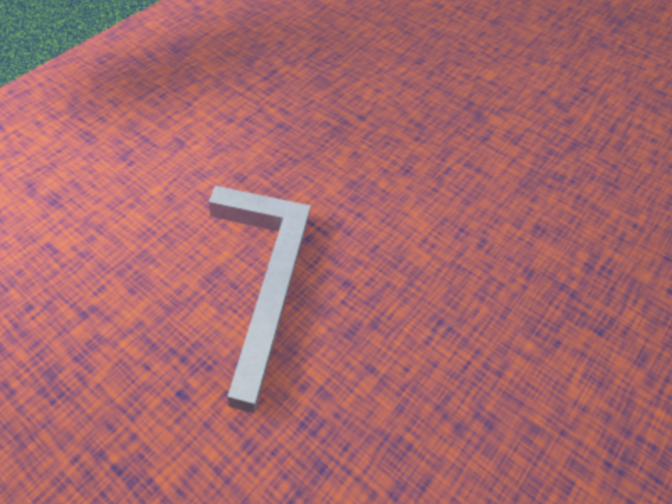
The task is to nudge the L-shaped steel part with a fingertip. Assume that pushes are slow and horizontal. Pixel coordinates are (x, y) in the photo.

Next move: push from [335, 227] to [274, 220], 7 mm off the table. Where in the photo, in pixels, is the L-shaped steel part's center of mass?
[266, 271]

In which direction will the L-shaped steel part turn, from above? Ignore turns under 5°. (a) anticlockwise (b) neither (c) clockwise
a
